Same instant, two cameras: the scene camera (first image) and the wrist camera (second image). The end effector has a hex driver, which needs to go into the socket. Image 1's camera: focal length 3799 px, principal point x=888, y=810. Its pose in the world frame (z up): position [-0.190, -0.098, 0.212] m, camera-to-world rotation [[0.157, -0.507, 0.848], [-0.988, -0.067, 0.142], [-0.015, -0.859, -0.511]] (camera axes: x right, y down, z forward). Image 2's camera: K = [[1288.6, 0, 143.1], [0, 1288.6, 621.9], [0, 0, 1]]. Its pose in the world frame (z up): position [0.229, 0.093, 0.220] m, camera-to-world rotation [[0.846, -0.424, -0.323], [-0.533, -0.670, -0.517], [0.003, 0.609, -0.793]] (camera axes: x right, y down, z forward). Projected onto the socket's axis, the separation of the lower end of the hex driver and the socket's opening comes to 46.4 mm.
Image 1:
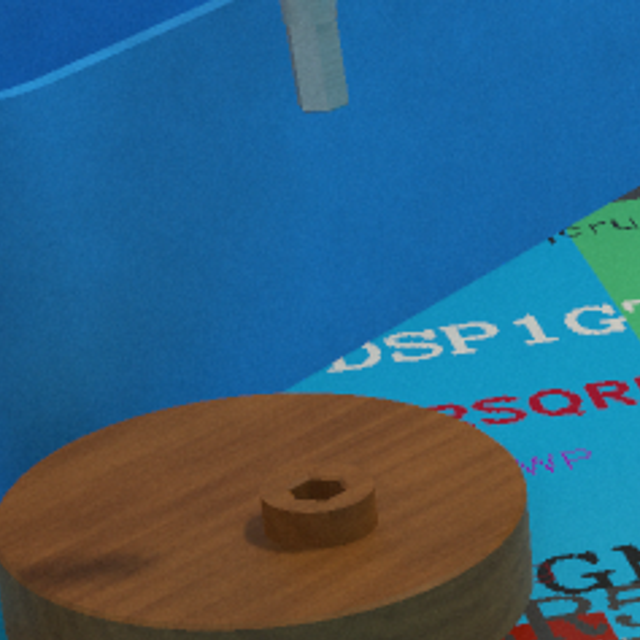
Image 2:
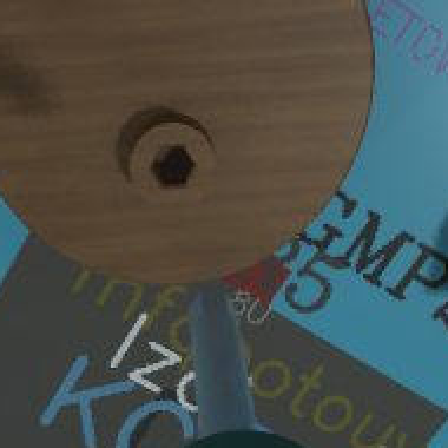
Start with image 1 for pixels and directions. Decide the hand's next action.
Tilt the hex driver's back end 3° to the right and 4° toward the viewer, pivoting on its tip. Turn it 5° anticlockwise, as seen from its back end. Shift the hex driver 5.0 mm to the left. Then slide it straight in.
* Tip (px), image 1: x=323, y=106
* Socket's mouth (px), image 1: x=317, y=487
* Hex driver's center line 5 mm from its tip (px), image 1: x=317, y=62
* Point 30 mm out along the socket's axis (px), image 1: x=292, y=248
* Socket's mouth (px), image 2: x=172, y=167
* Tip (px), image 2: x=211, y=307
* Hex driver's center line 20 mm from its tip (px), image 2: x=219, y=365
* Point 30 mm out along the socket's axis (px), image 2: x=177, y=238
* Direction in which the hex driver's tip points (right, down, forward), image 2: [0.00, -0.54, 0.84]
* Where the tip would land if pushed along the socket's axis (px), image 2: x=198, y=185
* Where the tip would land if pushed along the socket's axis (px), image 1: x=359, y=482

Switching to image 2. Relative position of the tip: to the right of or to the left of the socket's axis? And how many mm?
Right, 3.8 mm

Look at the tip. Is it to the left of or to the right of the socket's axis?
Right
